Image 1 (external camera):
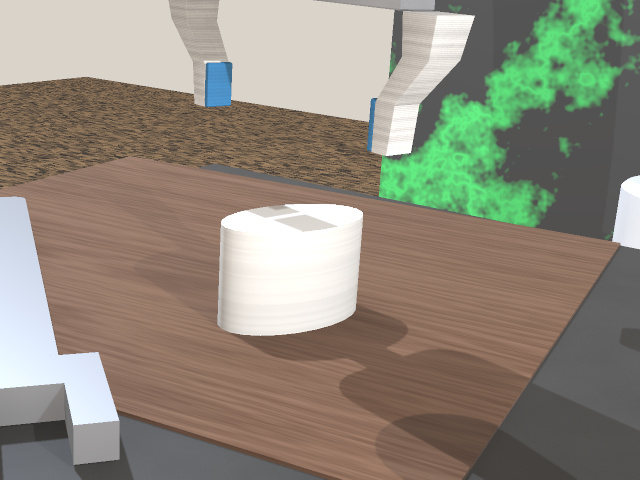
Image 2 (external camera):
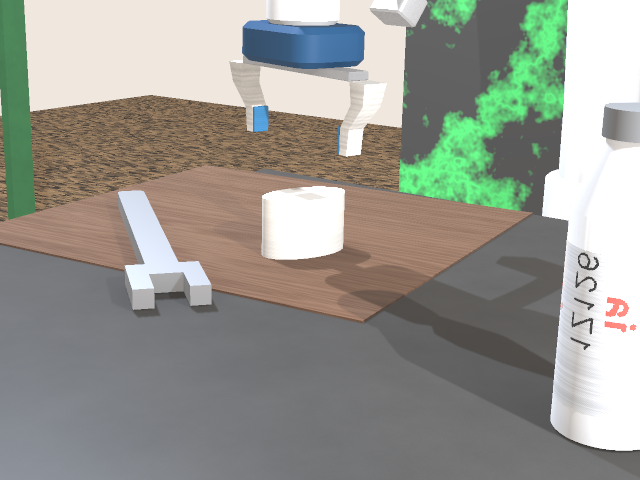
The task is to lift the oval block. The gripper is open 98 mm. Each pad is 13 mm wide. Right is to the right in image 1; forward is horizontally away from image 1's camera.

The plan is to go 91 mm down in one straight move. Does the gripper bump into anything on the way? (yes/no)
yes
